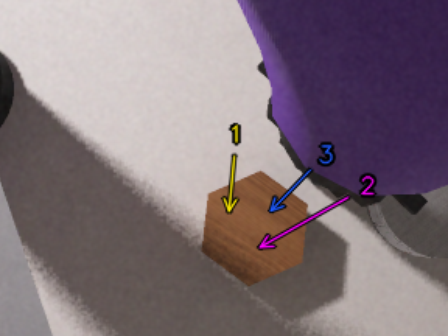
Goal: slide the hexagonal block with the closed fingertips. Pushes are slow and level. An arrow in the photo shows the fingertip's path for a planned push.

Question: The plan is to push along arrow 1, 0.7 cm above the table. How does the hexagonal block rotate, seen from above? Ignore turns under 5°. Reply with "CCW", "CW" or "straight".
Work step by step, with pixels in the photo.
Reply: The push goes from [234, 155] to [229, 211].
In the photo, it goes mostly down.
The center of mass is at [254, 228].
The push's line passes left of the center of mass.
Pushing down, left of the center of mass, turns it counterclockwise.
Answer: CCW
